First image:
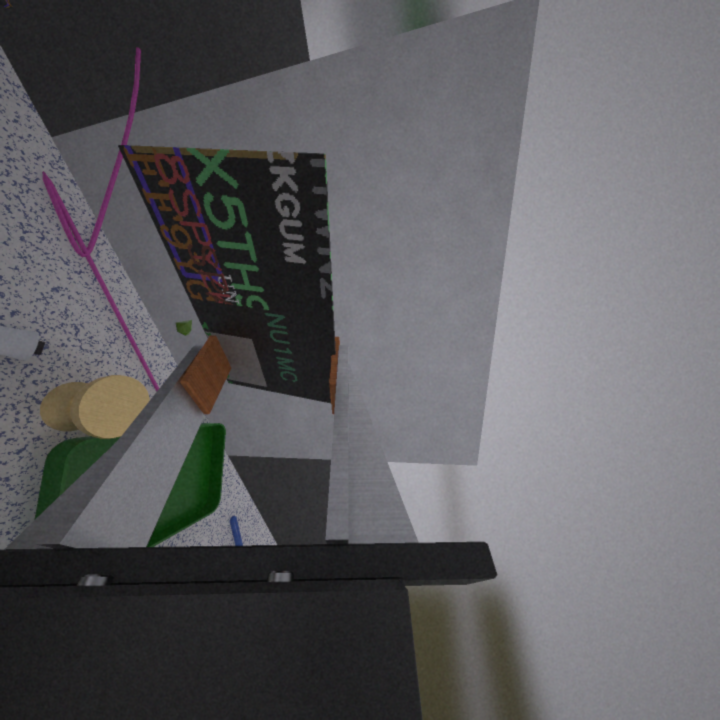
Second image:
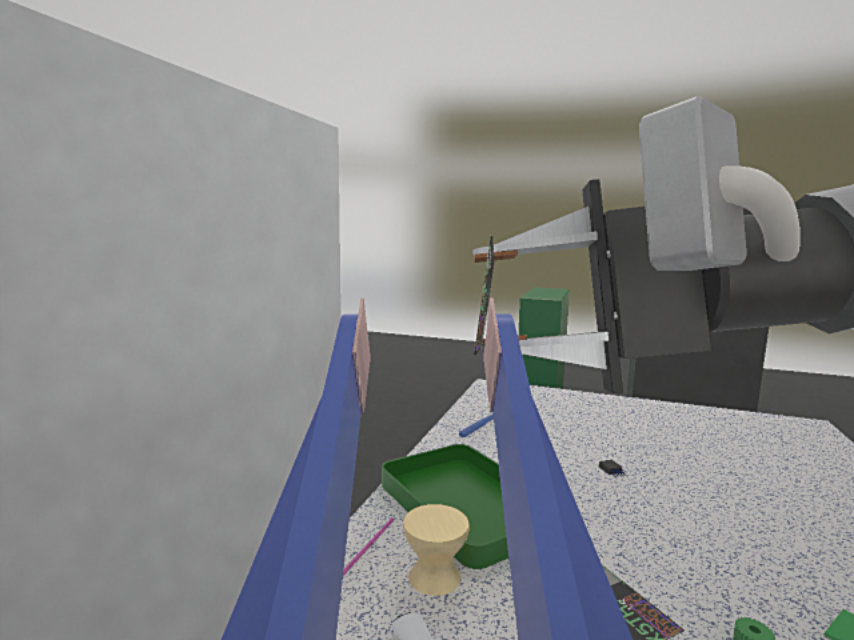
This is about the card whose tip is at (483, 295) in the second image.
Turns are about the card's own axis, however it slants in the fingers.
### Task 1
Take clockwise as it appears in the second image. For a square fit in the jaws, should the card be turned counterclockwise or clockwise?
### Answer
counterclockwise

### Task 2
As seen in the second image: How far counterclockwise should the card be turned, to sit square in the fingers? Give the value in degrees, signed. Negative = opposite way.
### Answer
14

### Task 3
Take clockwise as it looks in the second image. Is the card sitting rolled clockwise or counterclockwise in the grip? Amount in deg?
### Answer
clockwise, 14°

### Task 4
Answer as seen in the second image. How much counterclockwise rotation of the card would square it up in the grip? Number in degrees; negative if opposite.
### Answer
14
